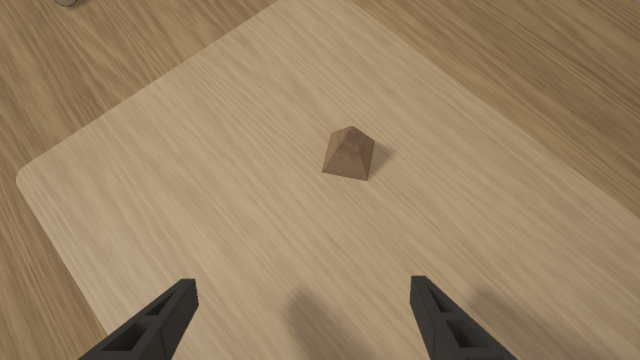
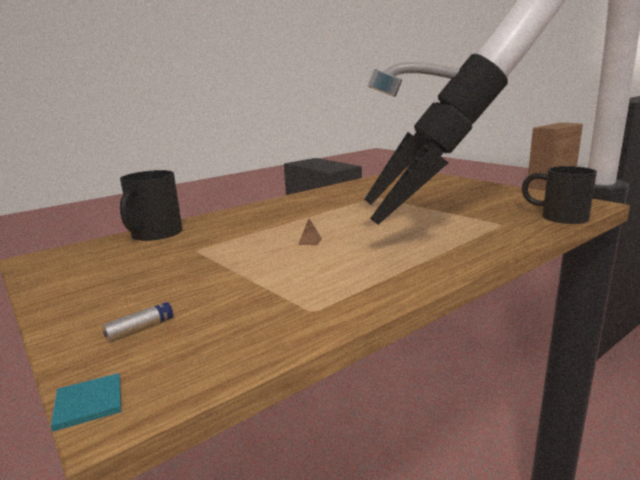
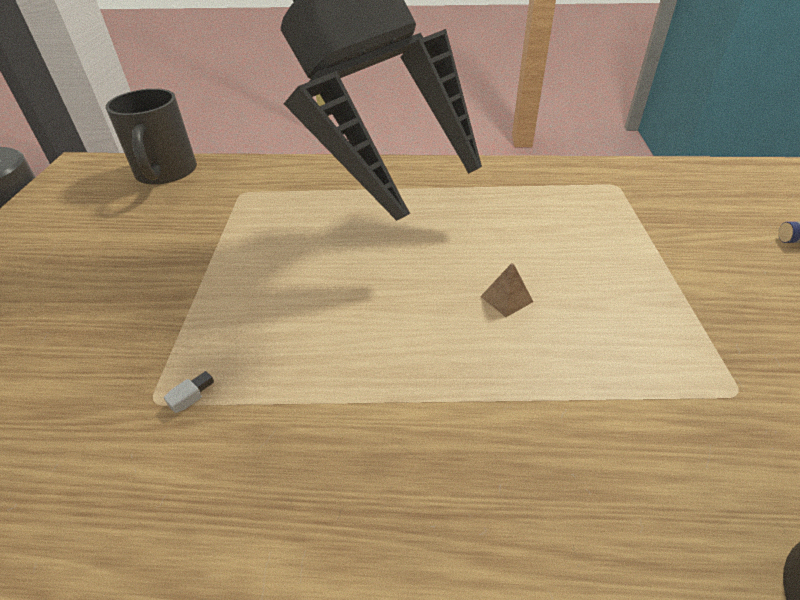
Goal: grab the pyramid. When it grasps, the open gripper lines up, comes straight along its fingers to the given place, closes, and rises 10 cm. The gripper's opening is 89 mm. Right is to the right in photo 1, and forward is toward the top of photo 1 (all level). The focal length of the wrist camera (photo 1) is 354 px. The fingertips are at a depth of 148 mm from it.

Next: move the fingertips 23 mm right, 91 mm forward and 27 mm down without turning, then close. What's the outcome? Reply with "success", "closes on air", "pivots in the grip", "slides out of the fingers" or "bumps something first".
success
